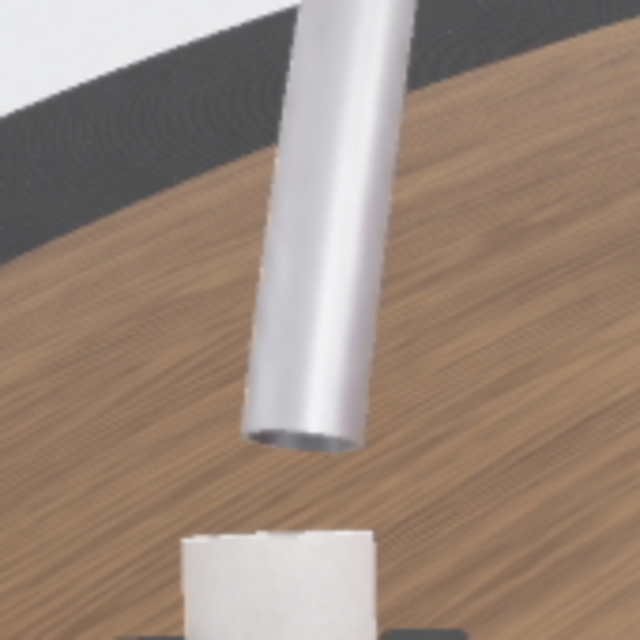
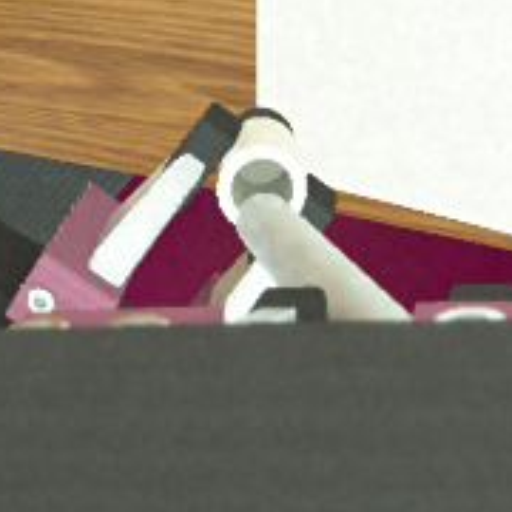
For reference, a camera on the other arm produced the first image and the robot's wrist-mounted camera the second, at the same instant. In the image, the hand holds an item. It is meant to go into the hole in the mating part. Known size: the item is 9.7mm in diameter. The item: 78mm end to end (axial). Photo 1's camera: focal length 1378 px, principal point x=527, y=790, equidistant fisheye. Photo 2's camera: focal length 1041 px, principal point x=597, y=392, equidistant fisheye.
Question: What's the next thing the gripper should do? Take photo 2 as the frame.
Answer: Tilt the item's tail end 10° to the left, pivoting on its tip. Move the item 4 mm toward the top of the picture. Then push it straight in.
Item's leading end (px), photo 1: x=301, y=441
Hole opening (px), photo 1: x=277, y=534
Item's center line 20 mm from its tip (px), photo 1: x=329, y=202
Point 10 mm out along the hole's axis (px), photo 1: x=274, y=411
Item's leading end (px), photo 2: x=264, y=220
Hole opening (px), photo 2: x=261, y=189
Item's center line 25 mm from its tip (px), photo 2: x=295, y=255
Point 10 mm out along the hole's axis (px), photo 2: x=262, y=202
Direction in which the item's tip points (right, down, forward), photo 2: [-0.47, -0.35, 0.81]
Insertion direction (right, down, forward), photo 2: [-0.31, -0.40, 0.86]
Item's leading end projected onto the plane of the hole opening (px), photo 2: x=263, y=210
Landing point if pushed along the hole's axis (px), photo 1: x=303, y=534
